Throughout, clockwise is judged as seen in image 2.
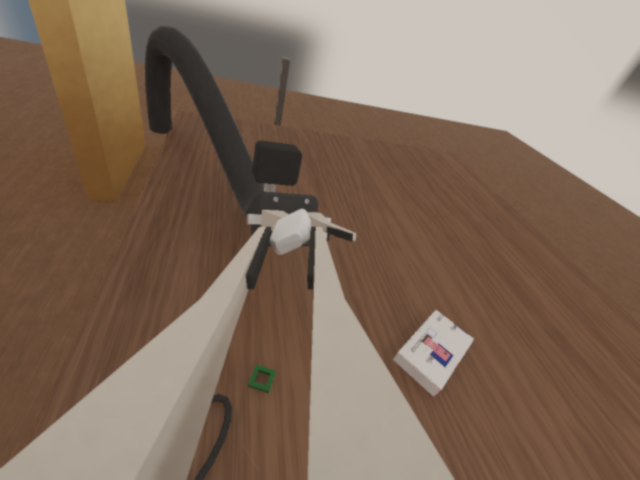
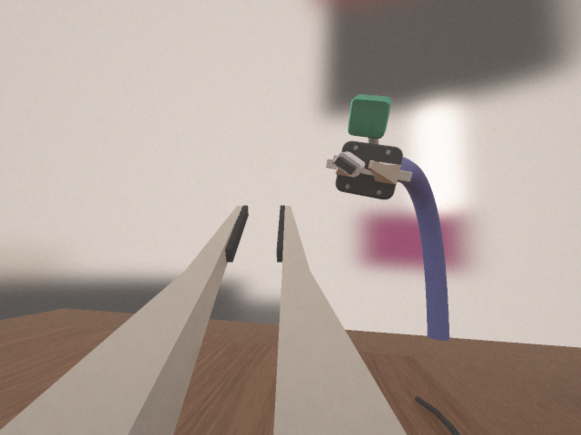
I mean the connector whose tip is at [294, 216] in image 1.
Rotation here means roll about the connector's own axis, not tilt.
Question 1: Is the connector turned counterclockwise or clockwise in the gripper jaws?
Clockwise
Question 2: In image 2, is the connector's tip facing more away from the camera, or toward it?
Toward
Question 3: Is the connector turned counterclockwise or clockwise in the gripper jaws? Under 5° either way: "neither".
Clockwise
